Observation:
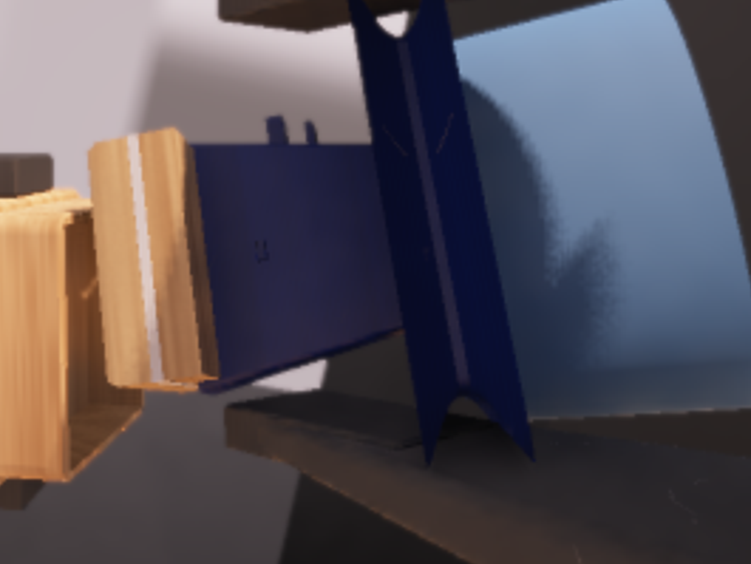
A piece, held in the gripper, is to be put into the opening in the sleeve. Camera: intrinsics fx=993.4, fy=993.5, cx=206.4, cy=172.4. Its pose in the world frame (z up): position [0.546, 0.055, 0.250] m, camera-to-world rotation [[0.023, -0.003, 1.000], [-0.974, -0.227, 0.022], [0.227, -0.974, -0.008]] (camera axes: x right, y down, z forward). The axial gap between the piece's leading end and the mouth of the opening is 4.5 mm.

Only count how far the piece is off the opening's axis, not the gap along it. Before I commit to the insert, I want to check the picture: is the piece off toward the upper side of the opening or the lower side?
It's off toward the upper side in the picture.
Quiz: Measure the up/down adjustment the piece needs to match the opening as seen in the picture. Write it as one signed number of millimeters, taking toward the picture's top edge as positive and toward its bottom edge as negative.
-6.7 mm
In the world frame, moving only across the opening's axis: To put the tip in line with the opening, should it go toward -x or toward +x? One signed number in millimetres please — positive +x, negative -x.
+2.6
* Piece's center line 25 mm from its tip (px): (309, 250)
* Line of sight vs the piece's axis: 74 degrees
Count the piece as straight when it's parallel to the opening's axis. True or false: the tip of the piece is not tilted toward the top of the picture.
True
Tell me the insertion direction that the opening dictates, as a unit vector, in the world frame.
[0.21, 0.95, -0.23]
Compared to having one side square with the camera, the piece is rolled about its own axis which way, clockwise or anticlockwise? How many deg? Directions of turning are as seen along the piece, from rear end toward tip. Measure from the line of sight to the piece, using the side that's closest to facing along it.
10 degrees clockwise
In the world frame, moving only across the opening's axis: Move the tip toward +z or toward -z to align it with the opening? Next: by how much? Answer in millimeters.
6.8 mm -z
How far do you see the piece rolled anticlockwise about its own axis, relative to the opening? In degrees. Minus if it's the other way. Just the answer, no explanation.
-16
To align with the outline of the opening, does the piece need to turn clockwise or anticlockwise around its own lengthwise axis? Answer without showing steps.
Anticlockwise
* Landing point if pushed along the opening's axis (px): (101, 277)
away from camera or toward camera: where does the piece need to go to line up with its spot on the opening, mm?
away from camera, 3.6 mm
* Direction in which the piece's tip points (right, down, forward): [-0.97, 0.17, 0.19]
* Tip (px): (132, 278)
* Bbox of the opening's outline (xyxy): [64, 206, 142, 472]
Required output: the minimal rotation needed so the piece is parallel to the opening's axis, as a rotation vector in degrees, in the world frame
[9, -2, -2]
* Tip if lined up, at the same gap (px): (138, 326)
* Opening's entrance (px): (108, 325)
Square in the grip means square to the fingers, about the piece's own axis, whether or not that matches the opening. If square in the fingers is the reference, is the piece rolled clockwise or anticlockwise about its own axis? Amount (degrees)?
12 degrees clockwise
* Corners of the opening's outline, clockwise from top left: (64, 225), (139, 206), (142, 406), (69, 472)
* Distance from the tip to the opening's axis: 7.6 mm
